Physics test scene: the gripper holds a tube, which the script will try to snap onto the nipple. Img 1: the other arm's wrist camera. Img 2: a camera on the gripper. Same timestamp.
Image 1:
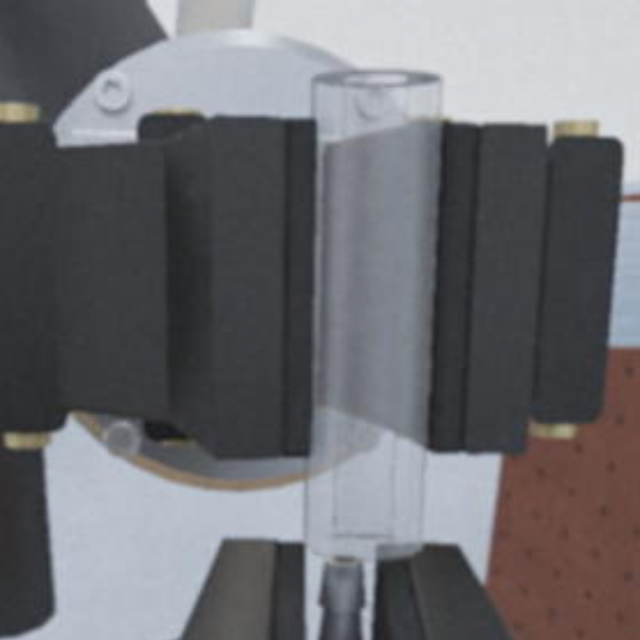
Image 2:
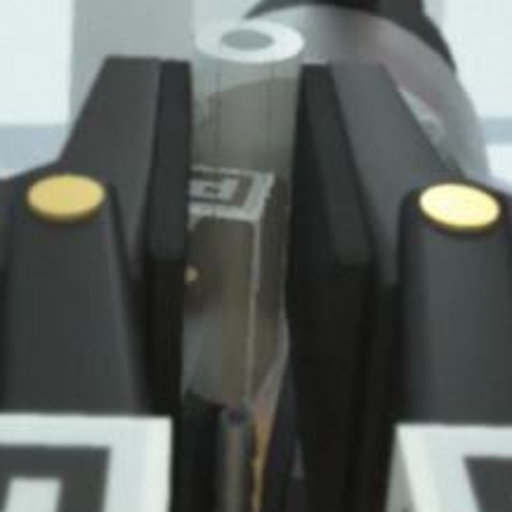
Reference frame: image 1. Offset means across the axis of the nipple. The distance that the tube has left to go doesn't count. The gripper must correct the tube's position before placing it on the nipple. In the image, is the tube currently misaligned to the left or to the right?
To the right
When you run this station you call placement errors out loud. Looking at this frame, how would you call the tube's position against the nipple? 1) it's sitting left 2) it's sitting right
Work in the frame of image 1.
2
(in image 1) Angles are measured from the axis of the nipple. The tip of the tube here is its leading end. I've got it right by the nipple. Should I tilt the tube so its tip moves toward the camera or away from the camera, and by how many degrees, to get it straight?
Tip away from the camera, 2°
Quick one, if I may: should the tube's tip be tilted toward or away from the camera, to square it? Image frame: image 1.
Away
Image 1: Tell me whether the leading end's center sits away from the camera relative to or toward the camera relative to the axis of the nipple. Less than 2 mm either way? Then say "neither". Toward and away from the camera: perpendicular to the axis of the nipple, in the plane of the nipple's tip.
Toward
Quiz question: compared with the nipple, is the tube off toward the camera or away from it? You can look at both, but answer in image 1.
Toward it
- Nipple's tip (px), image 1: (344,559)
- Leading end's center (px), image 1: (362,547)
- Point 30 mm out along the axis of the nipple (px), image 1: (360,177)
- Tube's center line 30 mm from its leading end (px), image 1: (374,146)
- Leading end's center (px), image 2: (230,374)
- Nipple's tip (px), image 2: (237,416)
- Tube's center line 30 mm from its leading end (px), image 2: (244,89)
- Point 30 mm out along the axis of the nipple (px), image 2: (249,122)
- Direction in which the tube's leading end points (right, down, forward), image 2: [-0.03, 0.92, 0.39]
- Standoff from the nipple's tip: 2.1 mm
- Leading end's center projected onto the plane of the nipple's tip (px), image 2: (230,392)
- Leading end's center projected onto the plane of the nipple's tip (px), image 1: (361,572)
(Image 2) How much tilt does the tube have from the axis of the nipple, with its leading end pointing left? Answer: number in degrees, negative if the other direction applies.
0
